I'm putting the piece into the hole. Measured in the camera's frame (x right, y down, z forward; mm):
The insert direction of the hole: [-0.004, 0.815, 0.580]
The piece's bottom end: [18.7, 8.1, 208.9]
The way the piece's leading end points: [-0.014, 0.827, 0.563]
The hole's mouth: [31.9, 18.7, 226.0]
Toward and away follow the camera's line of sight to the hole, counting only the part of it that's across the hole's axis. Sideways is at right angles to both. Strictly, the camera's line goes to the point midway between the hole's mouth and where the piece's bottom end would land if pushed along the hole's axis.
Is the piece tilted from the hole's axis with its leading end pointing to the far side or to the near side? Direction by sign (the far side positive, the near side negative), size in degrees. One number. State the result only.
-1
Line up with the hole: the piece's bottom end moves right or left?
right
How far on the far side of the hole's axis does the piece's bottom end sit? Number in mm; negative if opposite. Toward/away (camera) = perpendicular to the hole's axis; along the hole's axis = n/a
-9.7
